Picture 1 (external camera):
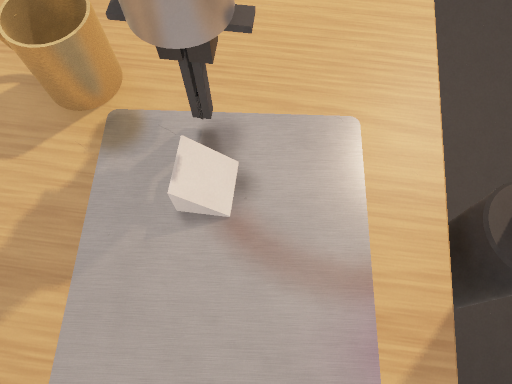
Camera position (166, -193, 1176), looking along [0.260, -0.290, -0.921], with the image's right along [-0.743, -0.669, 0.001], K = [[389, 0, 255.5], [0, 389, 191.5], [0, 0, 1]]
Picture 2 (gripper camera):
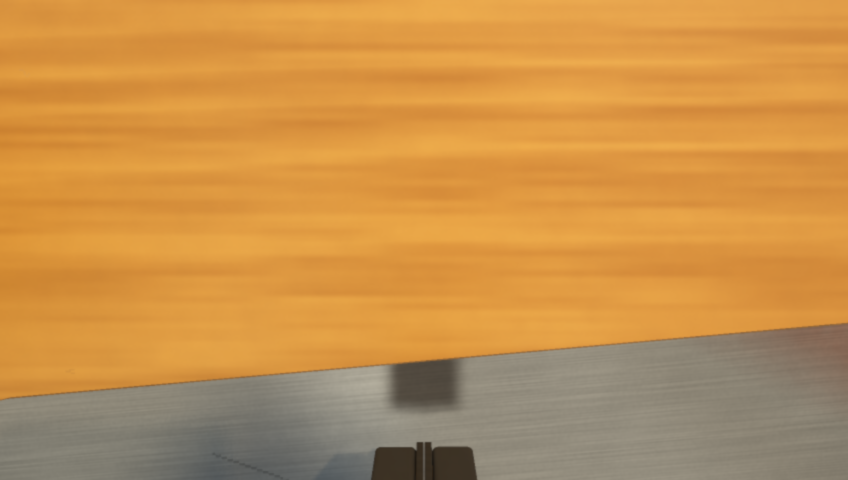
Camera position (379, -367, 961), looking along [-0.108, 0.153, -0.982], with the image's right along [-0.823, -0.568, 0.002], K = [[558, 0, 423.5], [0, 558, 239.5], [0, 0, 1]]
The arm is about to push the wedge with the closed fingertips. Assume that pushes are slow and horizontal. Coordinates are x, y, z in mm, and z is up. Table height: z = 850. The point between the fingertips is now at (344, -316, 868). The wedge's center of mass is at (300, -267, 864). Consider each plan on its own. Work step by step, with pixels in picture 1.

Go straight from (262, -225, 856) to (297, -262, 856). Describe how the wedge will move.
Center of mass: (199, 179)
Path: (196, 243) to (199, 188)
Looking along the push, its line passes 1 mm left of the center of mass.
That leaves almost no lever to turn it.
Answer: It slides along with almost no turn.

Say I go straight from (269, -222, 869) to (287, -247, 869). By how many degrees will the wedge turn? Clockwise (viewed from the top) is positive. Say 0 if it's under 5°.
Center of mass: (199, 179)
Path: (185, 236) to (192, 202)
The line of the push goes through the center of mass.
That leaves almost no lever to turn it.
Answer: 0

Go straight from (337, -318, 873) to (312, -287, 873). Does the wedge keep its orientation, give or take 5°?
Center of mass: (199, 179)
Path: (209, 113) to (204, 151)
Looking along the push, its line passes 4 mm left of the center of mass.
That leaves almost no lever to turn it.
Answer: Yes.

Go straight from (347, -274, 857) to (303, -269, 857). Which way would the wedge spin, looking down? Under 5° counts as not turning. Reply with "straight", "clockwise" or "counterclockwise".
Center of mass: (199, 179)
Path: (170, 147) to (199, 179)
Looking along the push, its line passes 2 mm left of the center of mass.
The fingertip meets that side 41° from head-on, so it slides along it, and the force ends up left of the center of mass.
That turns it clockwise.
Answer: clockwise
